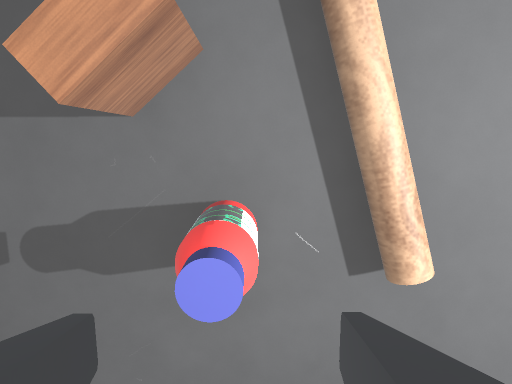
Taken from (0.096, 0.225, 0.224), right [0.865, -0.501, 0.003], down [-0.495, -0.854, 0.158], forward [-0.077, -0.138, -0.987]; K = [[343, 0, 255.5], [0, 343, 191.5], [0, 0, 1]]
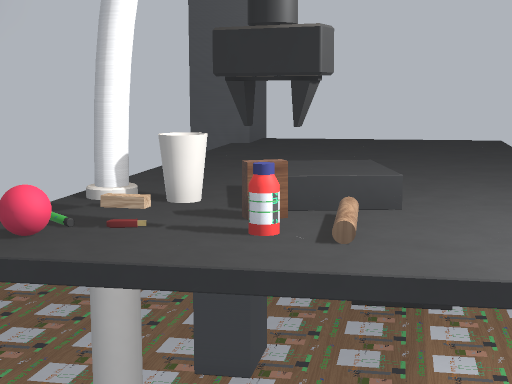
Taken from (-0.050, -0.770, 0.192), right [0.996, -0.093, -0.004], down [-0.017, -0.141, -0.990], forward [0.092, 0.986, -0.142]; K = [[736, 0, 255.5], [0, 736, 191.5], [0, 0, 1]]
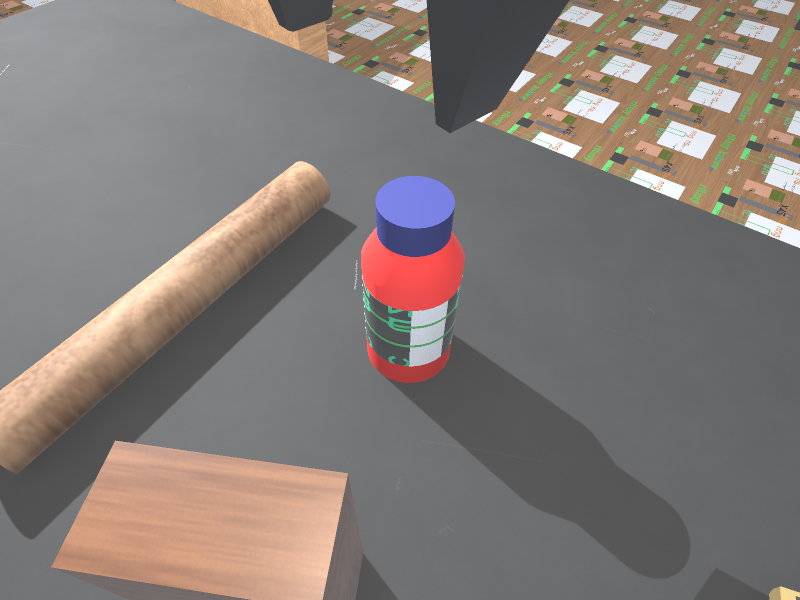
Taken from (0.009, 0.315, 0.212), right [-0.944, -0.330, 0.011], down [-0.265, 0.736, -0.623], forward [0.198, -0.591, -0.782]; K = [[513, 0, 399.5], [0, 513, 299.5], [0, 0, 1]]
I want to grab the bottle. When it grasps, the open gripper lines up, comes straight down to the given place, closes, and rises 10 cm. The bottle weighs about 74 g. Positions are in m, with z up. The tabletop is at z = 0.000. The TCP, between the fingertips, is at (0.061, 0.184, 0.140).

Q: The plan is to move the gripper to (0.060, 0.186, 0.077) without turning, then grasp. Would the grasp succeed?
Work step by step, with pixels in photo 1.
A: Open fingertips: (155, 255) and (300, 254)
Their height above the table: 0.077 m
Way in: clear.
The fingers overlap it by 0.016 m from their tips.
Width at the pads: 0.029 m
Once gripped, the pads press on it about 15° from head-on.
Weight: about 74 g
Center of mass: (221, 249), 0.008 m horizontally from the middle of where it's gripped
The pads can hold that.
Answer: Yes

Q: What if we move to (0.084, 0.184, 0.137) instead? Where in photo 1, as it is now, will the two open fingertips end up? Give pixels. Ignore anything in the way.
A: (173, 293) and (413, 292)

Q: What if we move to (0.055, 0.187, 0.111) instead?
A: (115, 291) and (301, 291)

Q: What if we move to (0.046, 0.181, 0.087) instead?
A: (128, 288) and (281, 287)

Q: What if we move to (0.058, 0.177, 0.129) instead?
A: (118, 343) and (334, 341)
